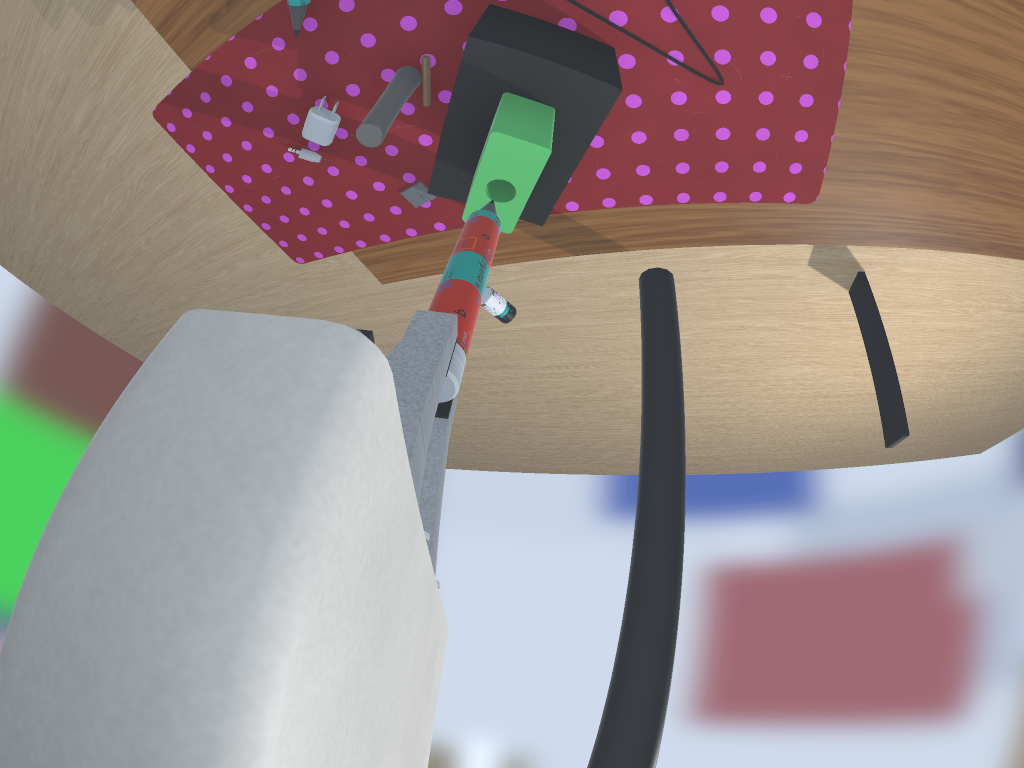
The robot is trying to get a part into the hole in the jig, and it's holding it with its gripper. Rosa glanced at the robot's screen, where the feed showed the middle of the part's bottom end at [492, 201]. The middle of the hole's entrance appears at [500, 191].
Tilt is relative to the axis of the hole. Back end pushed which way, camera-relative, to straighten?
Away from the camera.
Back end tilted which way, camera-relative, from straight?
Toward the camera.
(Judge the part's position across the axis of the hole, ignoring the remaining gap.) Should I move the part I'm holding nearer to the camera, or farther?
I should move it farther.
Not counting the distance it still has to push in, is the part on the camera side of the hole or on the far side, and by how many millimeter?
On the camera side, 5.5 mm.
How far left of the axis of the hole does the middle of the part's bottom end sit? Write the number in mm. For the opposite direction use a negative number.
3.1
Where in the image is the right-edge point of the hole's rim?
[515, 194]
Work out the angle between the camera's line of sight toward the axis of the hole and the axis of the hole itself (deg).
41°
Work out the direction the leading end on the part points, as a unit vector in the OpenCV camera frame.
[0.10, -0.73, 0.68]
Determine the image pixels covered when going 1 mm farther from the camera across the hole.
1.3
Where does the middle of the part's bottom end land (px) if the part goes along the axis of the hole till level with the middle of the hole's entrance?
[496, 183]
